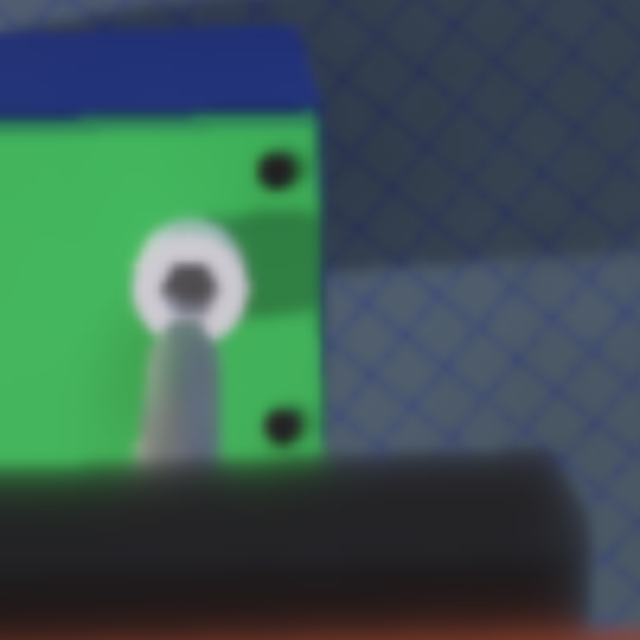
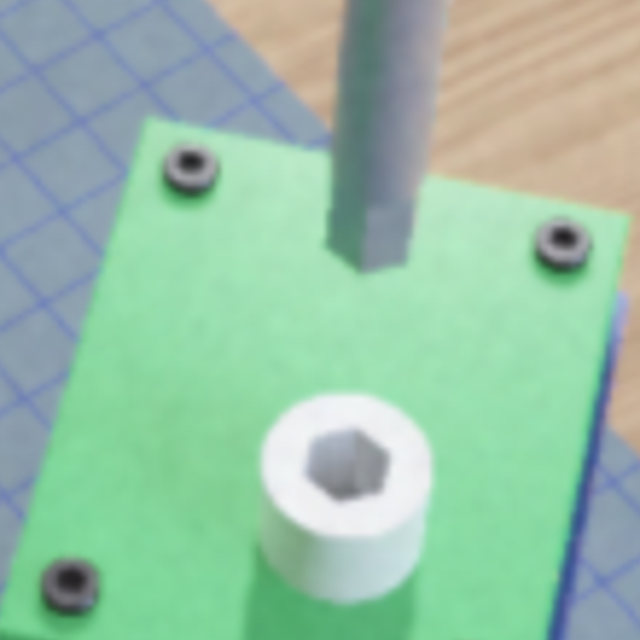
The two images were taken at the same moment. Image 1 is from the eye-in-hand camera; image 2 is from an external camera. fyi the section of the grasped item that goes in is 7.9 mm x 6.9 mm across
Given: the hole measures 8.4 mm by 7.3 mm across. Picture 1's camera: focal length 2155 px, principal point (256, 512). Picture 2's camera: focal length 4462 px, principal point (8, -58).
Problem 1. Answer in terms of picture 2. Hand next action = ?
It's lined up and straight, so push it straight in.
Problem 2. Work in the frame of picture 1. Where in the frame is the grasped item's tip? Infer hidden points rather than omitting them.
(185, 349)
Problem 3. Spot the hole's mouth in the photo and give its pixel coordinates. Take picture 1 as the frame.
(190, 289)
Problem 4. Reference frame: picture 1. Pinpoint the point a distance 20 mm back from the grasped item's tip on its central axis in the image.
(182, 393)
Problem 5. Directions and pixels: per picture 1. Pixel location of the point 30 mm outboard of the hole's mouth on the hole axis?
(185, 343)
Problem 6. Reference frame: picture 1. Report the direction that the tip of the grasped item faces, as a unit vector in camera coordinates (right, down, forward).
[-0.02, -0.30, 0.95]
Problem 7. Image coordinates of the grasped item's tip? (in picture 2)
(370, 240)
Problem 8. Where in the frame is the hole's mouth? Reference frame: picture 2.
(347, 464)
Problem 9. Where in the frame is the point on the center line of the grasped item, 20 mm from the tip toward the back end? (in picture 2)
(386, 88)
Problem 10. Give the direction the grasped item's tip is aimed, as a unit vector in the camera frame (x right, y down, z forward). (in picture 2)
[0.00, 0.63, 0.77]
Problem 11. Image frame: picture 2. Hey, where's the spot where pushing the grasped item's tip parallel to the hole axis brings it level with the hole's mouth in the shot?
(346, 464)
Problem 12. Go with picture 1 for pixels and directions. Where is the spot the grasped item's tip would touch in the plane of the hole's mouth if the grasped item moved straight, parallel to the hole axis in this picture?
(190, 290)
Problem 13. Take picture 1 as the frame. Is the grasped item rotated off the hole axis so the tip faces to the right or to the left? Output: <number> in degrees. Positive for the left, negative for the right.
0
